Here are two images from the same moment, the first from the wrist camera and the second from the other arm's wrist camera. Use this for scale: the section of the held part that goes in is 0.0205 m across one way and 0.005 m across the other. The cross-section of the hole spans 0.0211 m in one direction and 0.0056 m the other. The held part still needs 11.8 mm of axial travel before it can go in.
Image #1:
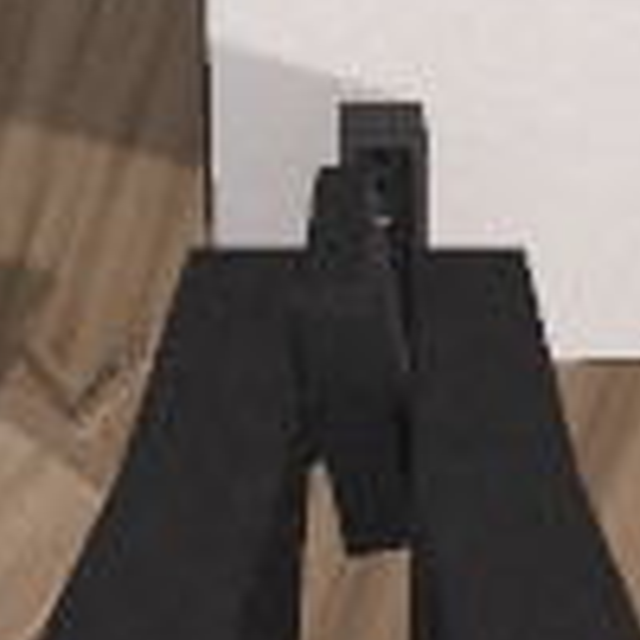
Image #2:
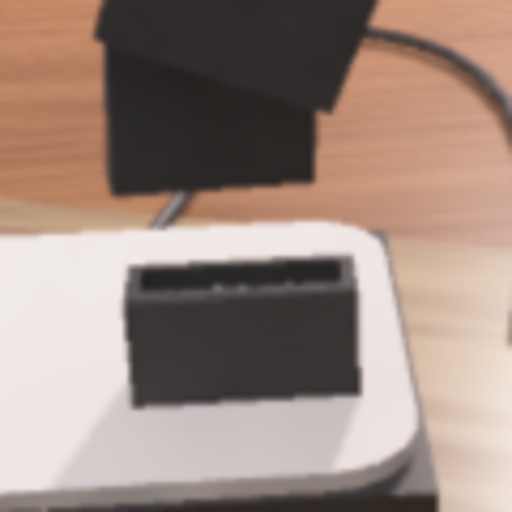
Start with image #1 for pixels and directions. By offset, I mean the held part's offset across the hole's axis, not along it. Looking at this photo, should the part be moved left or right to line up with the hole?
It should be moved right.

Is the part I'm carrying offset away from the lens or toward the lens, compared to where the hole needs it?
It's offset toward the lens.

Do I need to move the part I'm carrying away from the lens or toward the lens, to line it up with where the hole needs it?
I need to move it away from the lens.

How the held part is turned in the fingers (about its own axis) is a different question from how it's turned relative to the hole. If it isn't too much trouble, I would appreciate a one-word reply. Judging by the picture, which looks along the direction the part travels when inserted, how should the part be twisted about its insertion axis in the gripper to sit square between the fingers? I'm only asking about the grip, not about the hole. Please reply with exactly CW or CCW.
CW

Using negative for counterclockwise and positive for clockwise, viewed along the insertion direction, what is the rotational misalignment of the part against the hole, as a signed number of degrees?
-10°

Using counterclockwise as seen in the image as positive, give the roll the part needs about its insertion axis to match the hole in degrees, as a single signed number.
-10

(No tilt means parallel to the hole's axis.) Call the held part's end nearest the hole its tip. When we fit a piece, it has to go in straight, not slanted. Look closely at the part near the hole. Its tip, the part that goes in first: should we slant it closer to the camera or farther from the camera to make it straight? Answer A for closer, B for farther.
B
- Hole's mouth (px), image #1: [383, 249]
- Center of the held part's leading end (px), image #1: [363, 266]
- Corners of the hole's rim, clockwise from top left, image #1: [354, 147], [411, 147], [411, 347], [356, 348]
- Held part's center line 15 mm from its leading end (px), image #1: [359, 337]
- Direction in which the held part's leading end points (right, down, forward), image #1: [0.01, -0.27, 0.96]
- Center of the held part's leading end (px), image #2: [211, 181]
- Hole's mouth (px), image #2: [240, 275]
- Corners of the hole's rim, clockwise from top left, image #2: [140, 268], [339, 258], [343, 282], [137, 293]
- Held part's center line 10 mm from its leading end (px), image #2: [211, 88]
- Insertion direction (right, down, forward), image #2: [0.02, 0.91, 0.42]
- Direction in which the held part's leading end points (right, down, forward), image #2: [-0.05, 0.89, 0.44]
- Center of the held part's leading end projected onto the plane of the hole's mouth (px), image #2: [218, 286]
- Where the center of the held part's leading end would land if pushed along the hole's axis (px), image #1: [362, 226]

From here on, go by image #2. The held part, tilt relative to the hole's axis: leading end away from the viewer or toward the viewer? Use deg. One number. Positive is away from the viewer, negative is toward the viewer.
2

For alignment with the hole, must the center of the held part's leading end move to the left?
No
